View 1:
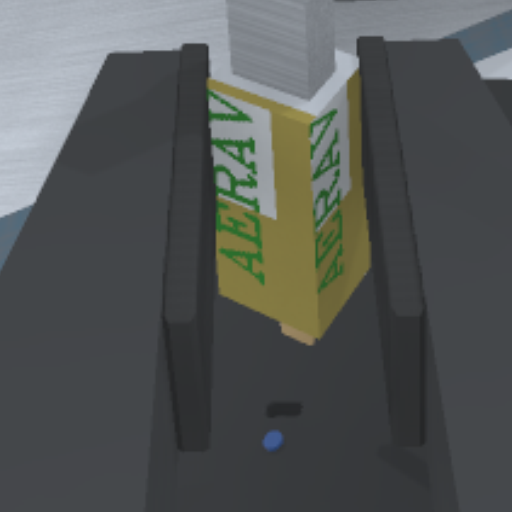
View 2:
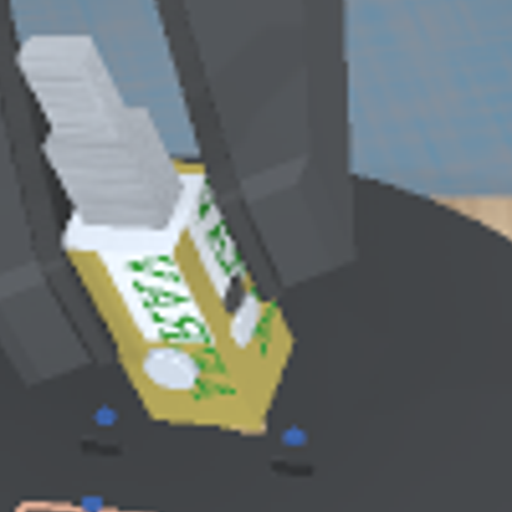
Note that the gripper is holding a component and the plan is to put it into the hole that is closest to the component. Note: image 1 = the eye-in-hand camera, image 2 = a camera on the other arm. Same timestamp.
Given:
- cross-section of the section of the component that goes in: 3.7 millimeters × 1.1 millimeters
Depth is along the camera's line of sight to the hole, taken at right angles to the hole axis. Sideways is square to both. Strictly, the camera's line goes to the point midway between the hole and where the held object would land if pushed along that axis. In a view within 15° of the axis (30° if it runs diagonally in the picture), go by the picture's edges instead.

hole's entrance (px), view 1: (283, 409)
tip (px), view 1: (298, 335)
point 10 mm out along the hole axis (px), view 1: (241, 342)
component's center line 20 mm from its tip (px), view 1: (289, 180)
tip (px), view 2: (247, 427)
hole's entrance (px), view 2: (291, 467)
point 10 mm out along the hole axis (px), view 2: (300, 400)
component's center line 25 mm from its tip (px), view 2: (162, 261)
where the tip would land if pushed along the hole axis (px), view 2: (241, 479)
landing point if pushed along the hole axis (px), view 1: (330, 388)
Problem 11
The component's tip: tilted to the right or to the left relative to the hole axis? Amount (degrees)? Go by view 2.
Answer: 21° right
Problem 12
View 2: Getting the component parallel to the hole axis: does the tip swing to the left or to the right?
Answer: left
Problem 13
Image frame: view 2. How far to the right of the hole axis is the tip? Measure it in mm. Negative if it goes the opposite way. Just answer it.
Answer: -4.7
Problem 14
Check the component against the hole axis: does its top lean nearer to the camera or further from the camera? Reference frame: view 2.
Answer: nearer
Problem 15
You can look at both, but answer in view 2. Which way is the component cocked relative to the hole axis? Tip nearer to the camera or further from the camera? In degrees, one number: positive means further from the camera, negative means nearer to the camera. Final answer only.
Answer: 5
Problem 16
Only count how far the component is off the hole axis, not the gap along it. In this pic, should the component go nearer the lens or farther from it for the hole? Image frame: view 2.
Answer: Farther
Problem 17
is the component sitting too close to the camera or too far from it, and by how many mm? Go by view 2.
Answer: too close to the camera, 2.3 mm
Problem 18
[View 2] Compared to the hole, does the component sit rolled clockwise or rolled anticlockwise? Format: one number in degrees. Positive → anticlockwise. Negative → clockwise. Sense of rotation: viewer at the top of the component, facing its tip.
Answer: -15
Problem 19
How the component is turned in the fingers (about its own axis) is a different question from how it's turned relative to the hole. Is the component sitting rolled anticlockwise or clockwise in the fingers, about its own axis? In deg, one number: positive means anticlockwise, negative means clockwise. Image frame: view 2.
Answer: -32
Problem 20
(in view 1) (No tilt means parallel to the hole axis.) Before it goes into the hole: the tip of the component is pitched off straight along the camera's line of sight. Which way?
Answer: Away from the lens
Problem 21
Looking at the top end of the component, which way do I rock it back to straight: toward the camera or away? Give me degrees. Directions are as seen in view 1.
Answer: Away from the camera, 11°
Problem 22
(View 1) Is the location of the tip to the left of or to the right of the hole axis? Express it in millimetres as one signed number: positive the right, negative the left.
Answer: 5.1
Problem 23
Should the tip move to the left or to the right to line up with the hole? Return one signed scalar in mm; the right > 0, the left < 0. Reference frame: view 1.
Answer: -5.1
